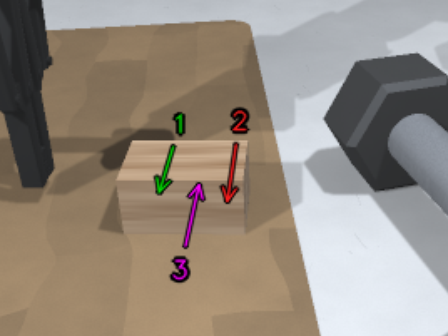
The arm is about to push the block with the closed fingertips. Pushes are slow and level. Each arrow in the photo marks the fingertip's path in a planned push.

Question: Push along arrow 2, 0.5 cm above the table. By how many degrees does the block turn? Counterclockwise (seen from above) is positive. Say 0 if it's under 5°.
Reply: -44
